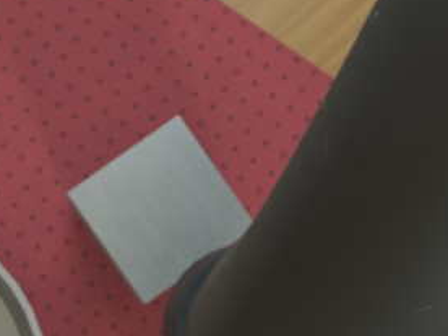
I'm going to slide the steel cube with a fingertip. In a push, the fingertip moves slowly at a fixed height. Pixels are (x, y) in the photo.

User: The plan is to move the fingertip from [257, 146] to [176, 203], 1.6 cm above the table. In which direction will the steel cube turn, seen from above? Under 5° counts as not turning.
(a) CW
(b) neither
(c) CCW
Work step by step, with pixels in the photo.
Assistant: In the photo, it goes mostly left.
The center of mass is at [158, 213].
The push's line passes through the center of mass.
Pushing left, through the center of mass, slides it with almost no turn.
Answer: b
